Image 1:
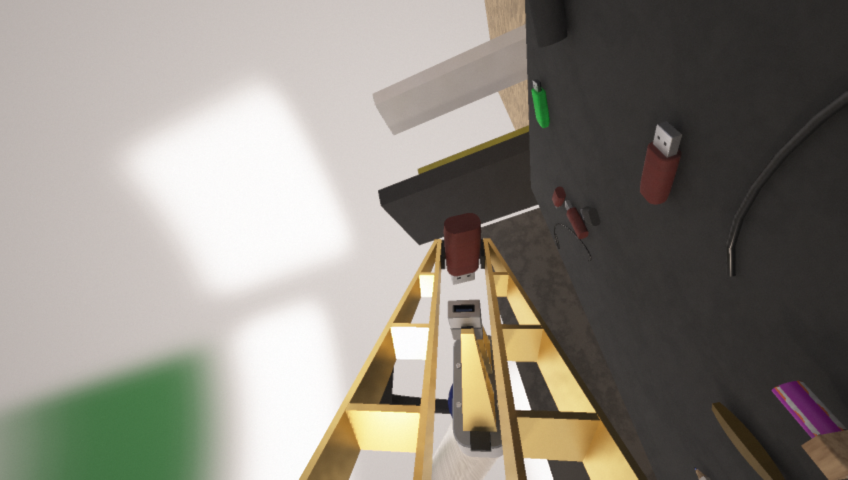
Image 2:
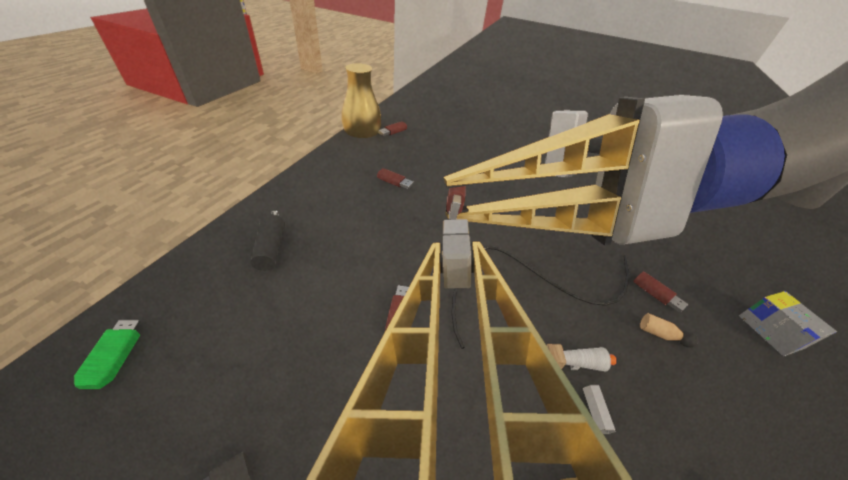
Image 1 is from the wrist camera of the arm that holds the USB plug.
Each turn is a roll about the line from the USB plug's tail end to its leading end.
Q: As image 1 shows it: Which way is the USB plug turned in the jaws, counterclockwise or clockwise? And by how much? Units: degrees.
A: counterclockwise, 15.4°

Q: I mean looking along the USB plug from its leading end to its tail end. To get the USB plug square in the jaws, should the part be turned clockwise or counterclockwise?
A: counterclockwise

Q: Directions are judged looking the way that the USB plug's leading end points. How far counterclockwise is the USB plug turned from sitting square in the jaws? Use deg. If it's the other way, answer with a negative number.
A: 15.4
